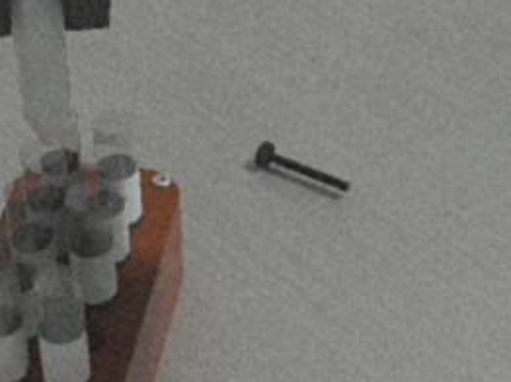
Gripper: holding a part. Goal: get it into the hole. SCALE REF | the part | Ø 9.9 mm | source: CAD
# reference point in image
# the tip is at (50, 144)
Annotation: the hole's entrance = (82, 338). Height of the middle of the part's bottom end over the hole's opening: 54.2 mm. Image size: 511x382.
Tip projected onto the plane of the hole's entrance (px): (70, 333)
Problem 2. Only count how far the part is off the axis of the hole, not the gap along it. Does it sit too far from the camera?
Yes.
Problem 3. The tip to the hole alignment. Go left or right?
Right
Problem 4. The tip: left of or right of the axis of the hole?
Left
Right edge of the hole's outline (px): (105, 336)
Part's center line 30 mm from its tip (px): (38, 25)
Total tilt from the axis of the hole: 0°
